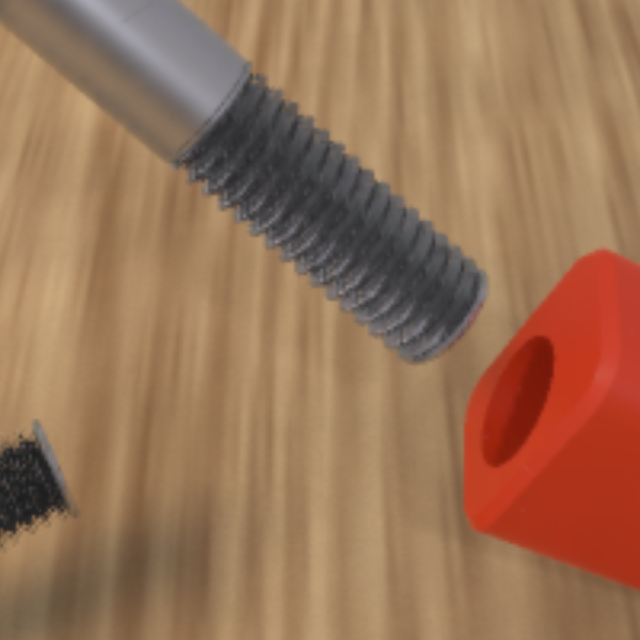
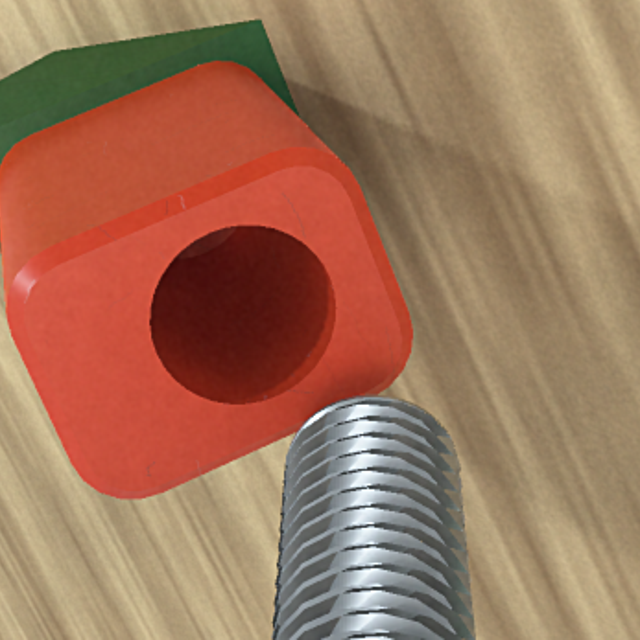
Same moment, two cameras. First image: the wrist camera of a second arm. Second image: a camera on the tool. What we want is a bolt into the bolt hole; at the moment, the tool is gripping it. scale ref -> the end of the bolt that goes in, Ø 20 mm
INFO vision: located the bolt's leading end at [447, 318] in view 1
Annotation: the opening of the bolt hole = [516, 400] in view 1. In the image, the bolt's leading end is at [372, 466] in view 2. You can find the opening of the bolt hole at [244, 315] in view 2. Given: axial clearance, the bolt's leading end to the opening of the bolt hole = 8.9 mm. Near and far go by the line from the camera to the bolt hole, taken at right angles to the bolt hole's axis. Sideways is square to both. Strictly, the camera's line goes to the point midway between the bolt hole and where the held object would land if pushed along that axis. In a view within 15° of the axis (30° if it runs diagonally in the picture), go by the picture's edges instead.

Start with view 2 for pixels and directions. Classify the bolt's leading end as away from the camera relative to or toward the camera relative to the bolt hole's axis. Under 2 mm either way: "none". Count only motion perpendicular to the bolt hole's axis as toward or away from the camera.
Away

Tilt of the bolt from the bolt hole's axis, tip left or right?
Right

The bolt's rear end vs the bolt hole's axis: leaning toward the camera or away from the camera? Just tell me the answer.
Away

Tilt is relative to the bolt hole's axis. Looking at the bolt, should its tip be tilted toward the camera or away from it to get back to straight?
away
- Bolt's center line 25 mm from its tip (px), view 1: [334, 221]
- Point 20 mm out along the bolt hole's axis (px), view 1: [399, 351]
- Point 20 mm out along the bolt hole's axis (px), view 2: [275, 375]
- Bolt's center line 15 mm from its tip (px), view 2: [372, 547]
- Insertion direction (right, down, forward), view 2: [-0.24, -0.21, 0.95]
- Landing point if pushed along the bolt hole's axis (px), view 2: [354, 436]
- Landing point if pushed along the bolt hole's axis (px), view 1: [495, 339]

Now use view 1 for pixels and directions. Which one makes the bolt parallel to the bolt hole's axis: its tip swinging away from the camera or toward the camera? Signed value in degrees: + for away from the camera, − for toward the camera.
-6

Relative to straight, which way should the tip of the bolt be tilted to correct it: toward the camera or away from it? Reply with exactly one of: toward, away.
toward

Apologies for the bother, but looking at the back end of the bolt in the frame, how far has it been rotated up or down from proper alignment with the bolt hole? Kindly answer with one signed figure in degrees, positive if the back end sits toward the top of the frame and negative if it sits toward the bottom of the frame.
+15°

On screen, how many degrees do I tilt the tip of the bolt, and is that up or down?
15°, up
